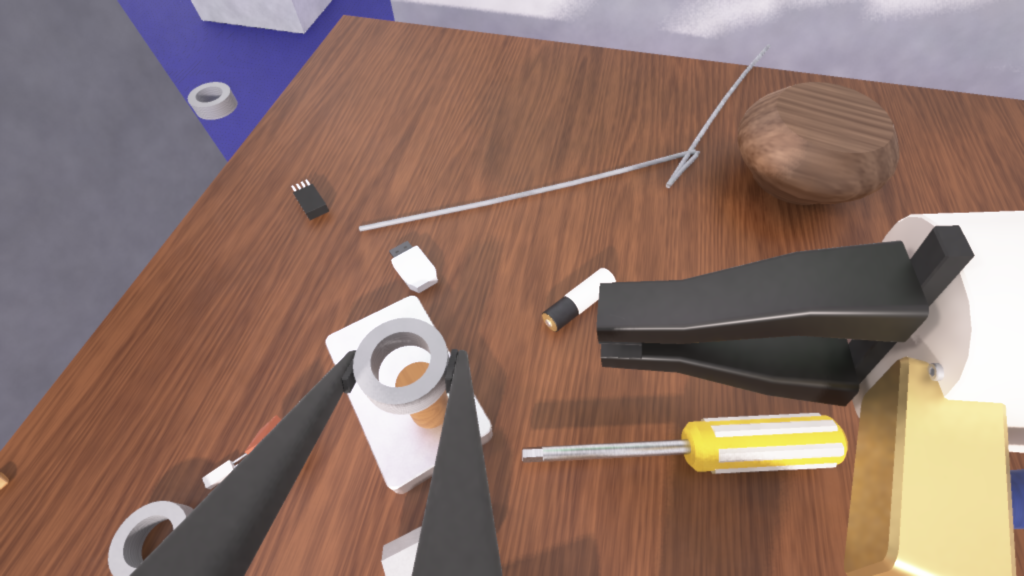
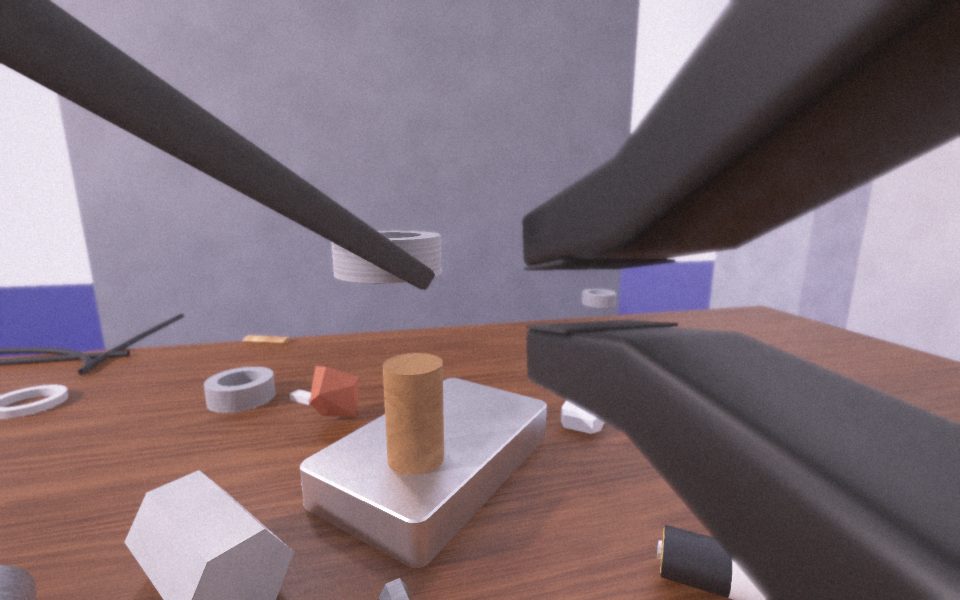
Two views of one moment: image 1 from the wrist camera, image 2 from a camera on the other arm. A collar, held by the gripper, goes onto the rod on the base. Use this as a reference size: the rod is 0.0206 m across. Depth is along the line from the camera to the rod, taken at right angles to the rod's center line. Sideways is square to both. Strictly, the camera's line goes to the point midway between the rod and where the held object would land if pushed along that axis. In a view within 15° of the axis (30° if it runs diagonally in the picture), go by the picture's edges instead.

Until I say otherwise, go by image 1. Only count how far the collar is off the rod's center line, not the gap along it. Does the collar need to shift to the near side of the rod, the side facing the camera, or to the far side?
far
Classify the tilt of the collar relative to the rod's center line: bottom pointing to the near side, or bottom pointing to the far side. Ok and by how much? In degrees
0 deg
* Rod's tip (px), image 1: [418, 382]
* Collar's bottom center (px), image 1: [407, 371]
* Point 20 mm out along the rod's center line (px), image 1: [409, 365]
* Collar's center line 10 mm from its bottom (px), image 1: [401, 361]
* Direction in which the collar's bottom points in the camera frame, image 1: [0.00, 0.53, 0.85]
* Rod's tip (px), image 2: [413, 363]
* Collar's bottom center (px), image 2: [388, 273]
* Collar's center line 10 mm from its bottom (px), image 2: [387, 242]
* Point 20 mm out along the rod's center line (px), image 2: [411, 307]
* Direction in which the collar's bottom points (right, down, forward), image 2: [0.00, 0.98, 0.22]
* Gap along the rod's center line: 32.5 mm
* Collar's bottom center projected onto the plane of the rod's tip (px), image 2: [393, 369]
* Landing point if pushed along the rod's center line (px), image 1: [421, 399]
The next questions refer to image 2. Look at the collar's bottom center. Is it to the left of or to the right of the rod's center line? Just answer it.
Left
